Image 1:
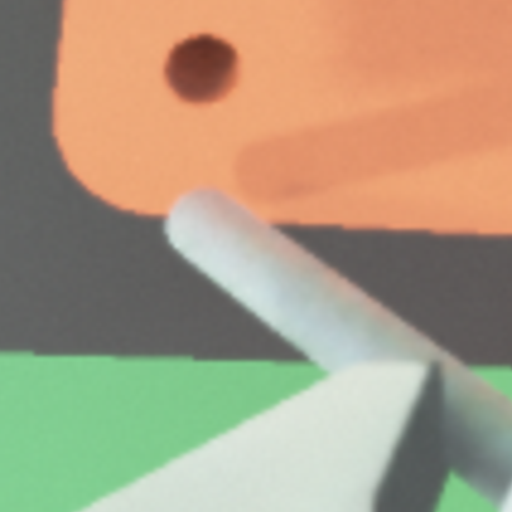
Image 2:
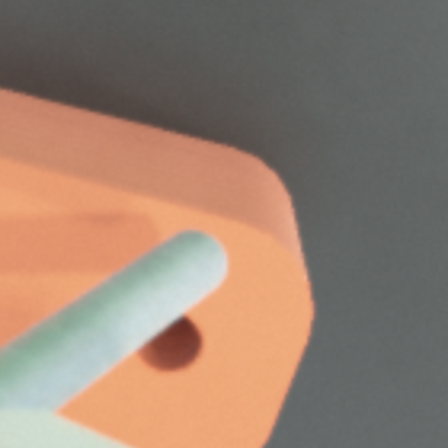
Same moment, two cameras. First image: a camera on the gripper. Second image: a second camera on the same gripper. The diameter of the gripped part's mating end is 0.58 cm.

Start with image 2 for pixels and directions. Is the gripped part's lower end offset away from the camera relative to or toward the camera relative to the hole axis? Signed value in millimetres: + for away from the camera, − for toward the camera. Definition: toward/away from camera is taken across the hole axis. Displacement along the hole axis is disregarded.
-10.3
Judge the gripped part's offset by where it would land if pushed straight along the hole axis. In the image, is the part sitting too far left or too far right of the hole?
Right
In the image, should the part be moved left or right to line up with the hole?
Left
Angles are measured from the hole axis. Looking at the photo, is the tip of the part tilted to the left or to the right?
To the right.
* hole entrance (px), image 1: [203, 70]
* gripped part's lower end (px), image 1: [201, 221]
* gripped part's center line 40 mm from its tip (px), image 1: [435, 400]
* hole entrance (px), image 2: [167, 342]
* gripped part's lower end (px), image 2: [193, 261]
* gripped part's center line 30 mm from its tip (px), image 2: [33, 375]
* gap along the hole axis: 7.0 mm
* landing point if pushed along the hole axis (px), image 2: [193, 237]
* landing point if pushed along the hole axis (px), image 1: [199, 190]
